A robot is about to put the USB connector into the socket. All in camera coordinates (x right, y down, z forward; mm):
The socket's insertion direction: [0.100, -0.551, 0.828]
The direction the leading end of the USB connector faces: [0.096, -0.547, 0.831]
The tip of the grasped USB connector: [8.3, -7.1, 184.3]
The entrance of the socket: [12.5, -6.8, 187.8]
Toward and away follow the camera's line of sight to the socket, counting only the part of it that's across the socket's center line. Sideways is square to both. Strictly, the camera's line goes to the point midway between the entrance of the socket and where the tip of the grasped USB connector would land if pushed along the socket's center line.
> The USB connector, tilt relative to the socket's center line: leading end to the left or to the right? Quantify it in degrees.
0 degrees
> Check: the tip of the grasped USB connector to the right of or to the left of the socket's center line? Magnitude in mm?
4 mm left
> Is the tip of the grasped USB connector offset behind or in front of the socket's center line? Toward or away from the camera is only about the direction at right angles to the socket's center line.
In front
